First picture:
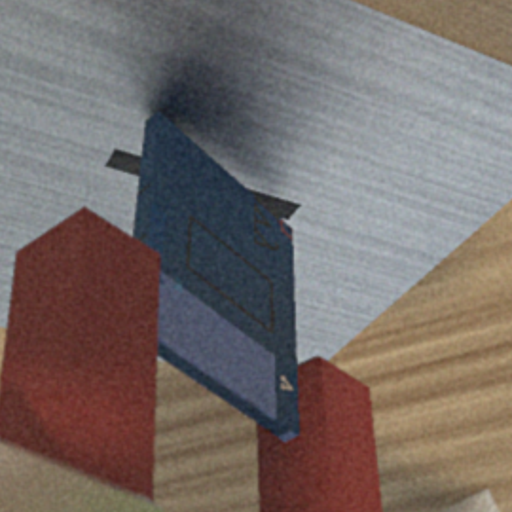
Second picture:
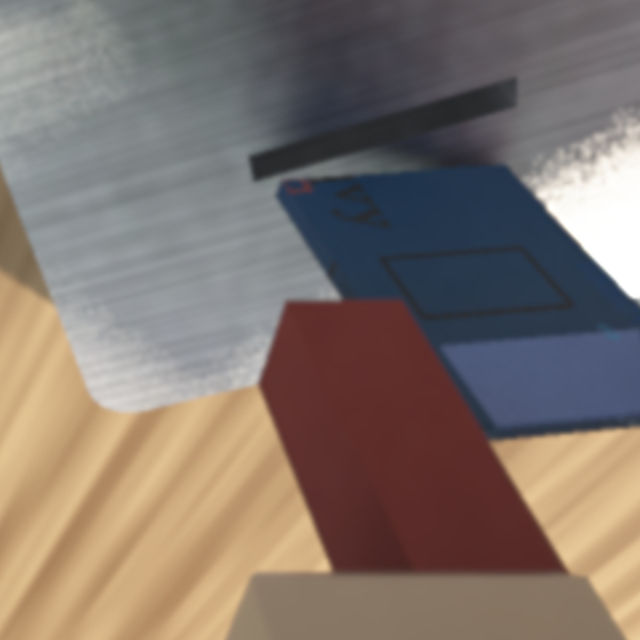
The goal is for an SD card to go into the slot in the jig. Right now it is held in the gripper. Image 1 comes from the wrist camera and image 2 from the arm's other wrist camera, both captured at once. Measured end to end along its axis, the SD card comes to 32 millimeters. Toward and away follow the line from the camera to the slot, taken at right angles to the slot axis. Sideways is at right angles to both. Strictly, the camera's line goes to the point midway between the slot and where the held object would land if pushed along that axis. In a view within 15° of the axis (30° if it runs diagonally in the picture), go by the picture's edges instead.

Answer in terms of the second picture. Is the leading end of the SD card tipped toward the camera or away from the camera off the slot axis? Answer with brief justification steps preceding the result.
Leading end at [389, 178]
30 mm back along its center line: [572, 406]
If it were straight, that would be at [528, 389]
The difference has a component of 38.2 px away from the camera
At about 8.25 px/mm, that's 38.2 / 8.25 = 4.6 mm
Its back end leans asin(4.6 / 30) = 9° that way, so its leading end points toward the camera
So: Toward

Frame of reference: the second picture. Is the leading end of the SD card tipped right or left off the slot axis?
Left

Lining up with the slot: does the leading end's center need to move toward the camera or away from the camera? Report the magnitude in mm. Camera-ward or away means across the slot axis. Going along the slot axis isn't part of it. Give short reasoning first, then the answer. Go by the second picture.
The second picture: leading end at [389, 178], slot at [379, 131]
The first picture: leading end at [223, 176], slot at [206, 186]
Let g be the gap along the axis, d the offset away from the second picture's camera, and s the offset to the right in the second picture
s ≈ -1.6 mm
In the second picture it looks 4.6 mm out along the axis: 0.61 g + 0.79 d + 0.01 s = 4.6
In the first picture it looks -1.1 mm out along the axis: 0.77 g - 0.64 d - 0.07 s = -1.1
Solving: g = 2.0 mm, d = 4.3 mm
So: Toward, 4.3 mm

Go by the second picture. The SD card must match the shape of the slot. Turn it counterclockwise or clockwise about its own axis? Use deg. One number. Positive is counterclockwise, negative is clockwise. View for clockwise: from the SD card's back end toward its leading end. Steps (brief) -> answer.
Across its leading end, its midline runs from [277, 186] to [500, 171]
Matched to the slot, that would run from [273, 220] to [511, 135]
So it's rolled about 22° clockwise
So: 22
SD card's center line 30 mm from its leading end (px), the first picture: [216, 372]
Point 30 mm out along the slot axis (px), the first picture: [211, 399]
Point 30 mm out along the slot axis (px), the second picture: [516, 330]
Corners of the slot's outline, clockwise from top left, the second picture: [247, 155], [517, 76], [517, 107], [253, 182]
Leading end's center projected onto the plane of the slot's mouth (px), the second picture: [382, 168]
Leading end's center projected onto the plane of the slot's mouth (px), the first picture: [222, 163]

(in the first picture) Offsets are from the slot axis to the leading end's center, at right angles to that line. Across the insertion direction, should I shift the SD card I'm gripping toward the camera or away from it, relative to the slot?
I should shift it away from the camera.

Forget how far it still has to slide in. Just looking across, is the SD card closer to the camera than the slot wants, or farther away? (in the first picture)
closer
